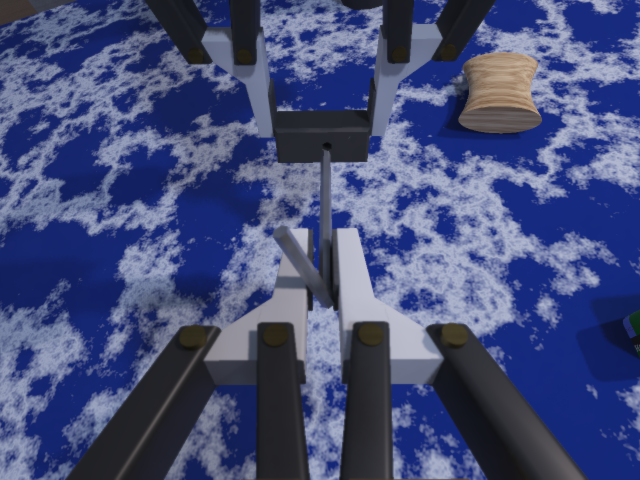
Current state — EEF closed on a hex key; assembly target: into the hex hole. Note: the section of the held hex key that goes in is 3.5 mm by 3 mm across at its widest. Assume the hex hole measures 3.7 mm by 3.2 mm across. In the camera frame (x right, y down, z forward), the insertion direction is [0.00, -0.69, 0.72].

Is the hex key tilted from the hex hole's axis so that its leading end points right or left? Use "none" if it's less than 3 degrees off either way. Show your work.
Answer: Leading end at (325, 154)
50 mm back along its center line: (325, 255)
If it were straight, that would be at (328, 255)
The difference has a component of 2.5 px left
At about 3.94 px/mm, that's 2.5 / 3.94 = 0.6 mm
Its tail end leans asin(0.6 / 50) = 1° that way, so its leading end points right
Answer: none
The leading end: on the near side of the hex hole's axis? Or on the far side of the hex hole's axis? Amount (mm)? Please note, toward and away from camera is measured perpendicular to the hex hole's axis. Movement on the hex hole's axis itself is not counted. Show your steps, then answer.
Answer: Leading end at (325, 154), hex hole at (326, 147)
Gap along the axis ≈ 8.2 mm
Pushed straight in, it lands at (325, 142)
Its miss has a component of 4.4 px to the near side
Scale that way ≈ 2.43 px/mm
Offset = 4.4 / 2.43 = 1.8 mm
Answer: Near side, 1.8 mm
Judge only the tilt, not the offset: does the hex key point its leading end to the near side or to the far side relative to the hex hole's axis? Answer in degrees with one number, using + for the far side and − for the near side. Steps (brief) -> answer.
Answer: Leading end at (325, 154)
50 mm back along its center line: (325, 255)
If it were straight, that would be at (328, 255)
The difference has a component of 0.0 px to the near side
At about 2.73 px/mm, that's 0.0 / 2.73 = 0.0 mm
Its tail end leans asin(0.0 / 50) = 0° that way
Answer: 0
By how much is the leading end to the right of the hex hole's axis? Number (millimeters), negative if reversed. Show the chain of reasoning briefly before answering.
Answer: Leading end at (325, 154), hex hole at (326, 147)
Gap along the axis ≈ 8.2 mm
Pushed straight in, it lands at (325, 142)
Its miss has a component of 1.5 px left
Scale that way ≈ 2.68 px/mm
Offset = 1.5 / 2.68 = 0.6 mm
Answer: -0.6
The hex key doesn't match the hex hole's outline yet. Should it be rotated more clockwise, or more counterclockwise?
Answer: It should be rotated more clockwise.
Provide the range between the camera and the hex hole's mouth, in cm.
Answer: 13.8 cm
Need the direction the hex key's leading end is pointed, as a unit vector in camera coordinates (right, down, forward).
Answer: [0.01, -0.69, 0.72]
